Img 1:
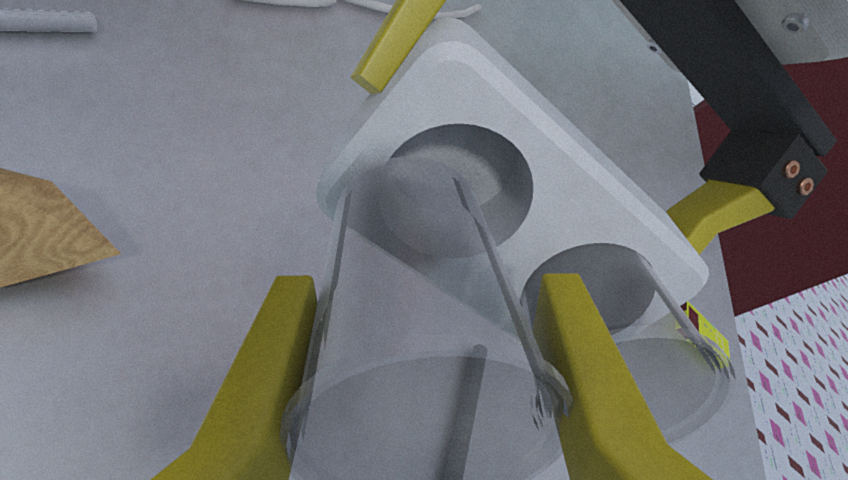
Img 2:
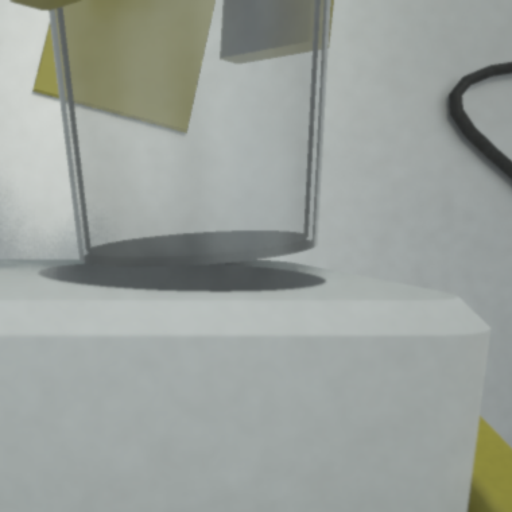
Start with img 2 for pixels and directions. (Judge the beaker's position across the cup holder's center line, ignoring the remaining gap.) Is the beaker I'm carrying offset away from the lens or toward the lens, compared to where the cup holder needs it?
It's offset away from the lens.
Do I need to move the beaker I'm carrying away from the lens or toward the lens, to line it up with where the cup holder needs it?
I need to move it toward the lens.
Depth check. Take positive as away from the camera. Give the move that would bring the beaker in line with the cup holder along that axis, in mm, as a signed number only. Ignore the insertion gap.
-11
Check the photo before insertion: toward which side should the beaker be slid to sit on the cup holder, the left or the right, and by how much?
The left, 2 mm
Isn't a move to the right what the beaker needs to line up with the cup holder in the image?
No
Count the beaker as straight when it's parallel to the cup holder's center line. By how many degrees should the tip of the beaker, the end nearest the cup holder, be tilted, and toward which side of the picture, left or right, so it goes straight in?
5° to the left
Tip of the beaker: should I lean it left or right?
Left.
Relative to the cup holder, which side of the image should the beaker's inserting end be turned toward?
Left
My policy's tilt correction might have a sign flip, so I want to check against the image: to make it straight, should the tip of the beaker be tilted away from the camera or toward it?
The tip should be tilted toward the camera.
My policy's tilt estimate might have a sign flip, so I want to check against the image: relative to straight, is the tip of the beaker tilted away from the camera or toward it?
The tip is tilted away from the camera.
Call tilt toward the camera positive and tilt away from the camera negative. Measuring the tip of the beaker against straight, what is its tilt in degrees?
-3°
